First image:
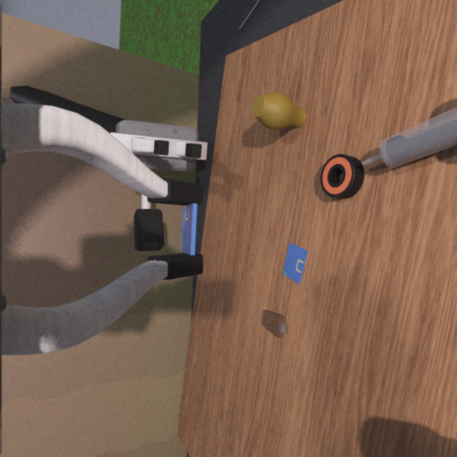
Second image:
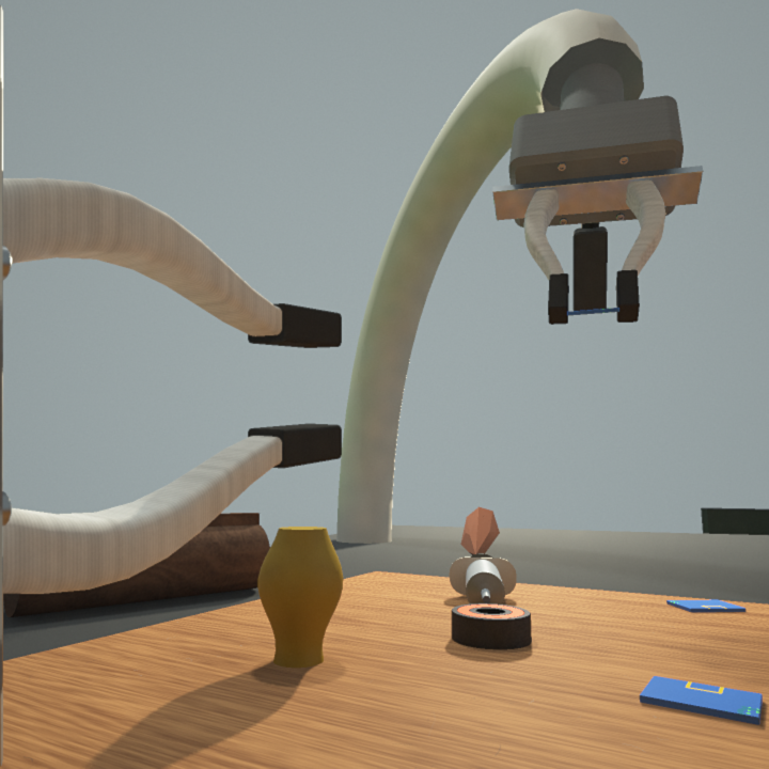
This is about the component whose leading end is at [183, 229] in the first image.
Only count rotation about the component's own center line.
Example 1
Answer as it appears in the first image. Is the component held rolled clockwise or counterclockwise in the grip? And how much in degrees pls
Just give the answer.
Clockwise, 3 degrees

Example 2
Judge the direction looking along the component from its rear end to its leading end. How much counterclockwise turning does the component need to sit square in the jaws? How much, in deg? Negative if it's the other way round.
3
